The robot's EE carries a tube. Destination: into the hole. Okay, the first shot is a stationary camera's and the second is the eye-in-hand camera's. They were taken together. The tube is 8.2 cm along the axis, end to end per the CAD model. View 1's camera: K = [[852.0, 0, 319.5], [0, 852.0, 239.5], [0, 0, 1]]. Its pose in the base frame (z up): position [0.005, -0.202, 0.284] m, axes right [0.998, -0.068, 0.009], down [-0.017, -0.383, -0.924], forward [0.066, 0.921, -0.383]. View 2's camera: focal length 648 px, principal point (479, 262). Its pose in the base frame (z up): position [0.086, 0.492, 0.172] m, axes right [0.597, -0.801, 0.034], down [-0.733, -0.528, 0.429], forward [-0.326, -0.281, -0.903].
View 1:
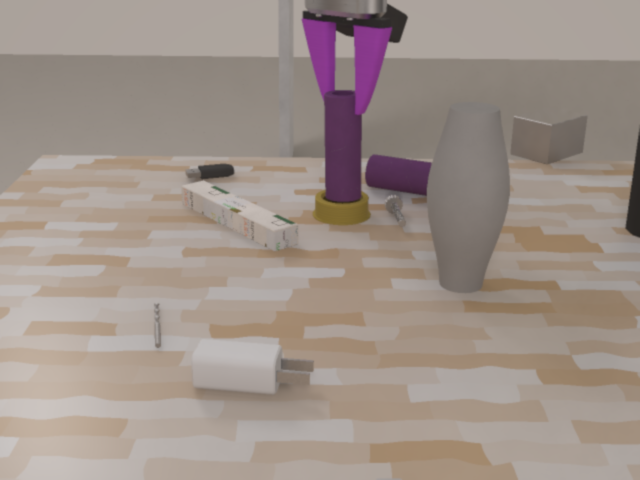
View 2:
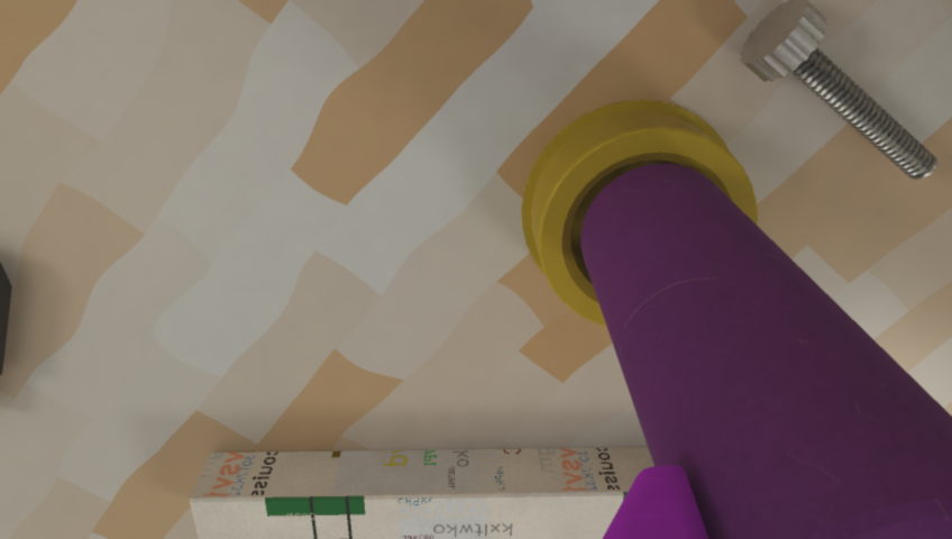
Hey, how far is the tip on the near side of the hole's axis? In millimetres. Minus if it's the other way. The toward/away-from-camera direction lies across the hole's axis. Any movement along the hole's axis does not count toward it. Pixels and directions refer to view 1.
0.3
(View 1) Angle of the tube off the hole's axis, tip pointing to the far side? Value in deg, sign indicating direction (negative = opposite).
-1
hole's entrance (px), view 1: (341, 196)
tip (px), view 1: (343, 195)
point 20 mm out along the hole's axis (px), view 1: (342, 172)
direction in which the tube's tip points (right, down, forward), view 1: [0.01, 0.93, 0.36]
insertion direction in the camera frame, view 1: [-0.01, 0.92, 0.38]
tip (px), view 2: (655, 235)
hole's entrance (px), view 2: (648, 237)
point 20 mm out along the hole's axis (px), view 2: (680, 284)
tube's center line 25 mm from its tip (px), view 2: (693, 297)
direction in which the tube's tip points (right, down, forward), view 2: [0.00, -0.43, 0.90]
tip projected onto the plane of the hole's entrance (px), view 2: (654, 234)
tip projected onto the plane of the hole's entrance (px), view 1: (343, 196)
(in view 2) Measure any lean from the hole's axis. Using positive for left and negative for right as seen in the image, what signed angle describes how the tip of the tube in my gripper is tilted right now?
-2°
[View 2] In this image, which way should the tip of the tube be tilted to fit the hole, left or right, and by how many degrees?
Left, 2 degrees
